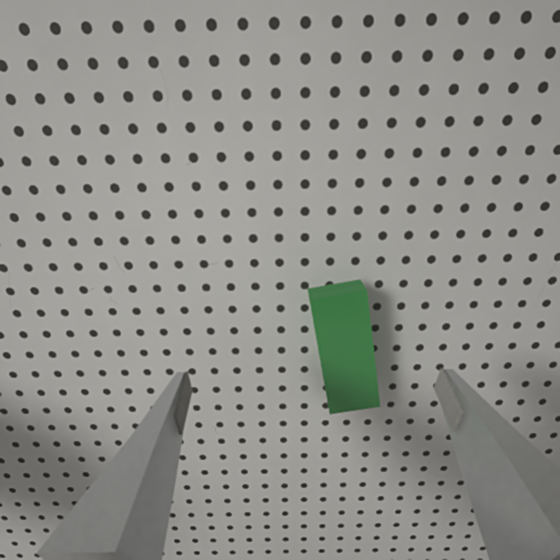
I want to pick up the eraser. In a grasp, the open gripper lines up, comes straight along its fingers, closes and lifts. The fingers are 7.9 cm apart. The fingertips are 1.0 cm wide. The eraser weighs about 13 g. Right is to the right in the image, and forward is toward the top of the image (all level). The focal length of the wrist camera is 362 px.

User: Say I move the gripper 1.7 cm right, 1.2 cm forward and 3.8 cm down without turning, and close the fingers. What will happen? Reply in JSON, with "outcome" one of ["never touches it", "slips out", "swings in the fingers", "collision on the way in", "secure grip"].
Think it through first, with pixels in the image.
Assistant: Open fingertips: (252, 299) and (446, 297)
Their height above the table: 0.9 cm
Way in: clear.
The fingers overlap it by 0.5 cm from their tips.
Width at the pads: 2.3 cm
Once gripped, the pads press on it head-on.
Weight: about 13 g
Center of mass: (344, 348)
The pads can hold that.
Answer: {"outcome": "secure grip"}

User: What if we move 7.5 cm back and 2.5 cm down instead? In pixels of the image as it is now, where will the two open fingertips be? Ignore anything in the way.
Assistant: (216, 484) and (389, 483)

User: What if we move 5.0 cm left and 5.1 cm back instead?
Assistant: (67, 496) and (280, 494)
